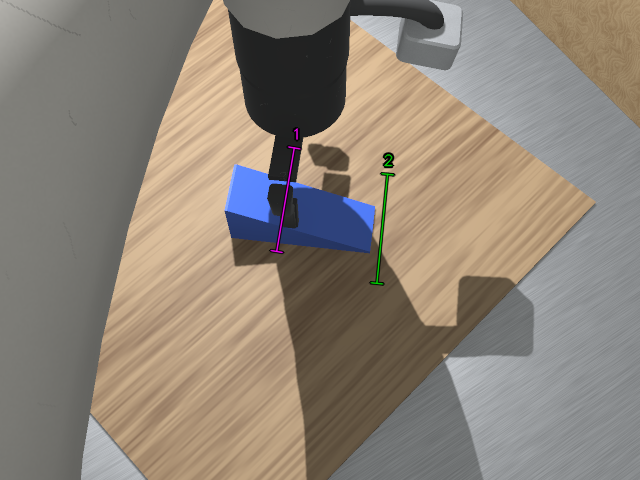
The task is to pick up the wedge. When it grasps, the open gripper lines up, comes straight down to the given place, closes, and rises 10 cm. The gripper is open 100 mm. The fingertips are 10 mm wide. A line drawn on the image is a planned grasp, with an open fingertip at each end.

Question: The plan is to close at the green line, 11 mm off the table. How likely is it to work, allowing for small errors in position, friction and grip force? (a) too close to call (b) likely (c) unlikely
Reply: c

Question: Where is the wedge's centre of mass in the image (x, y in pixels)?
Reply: (282, 211)
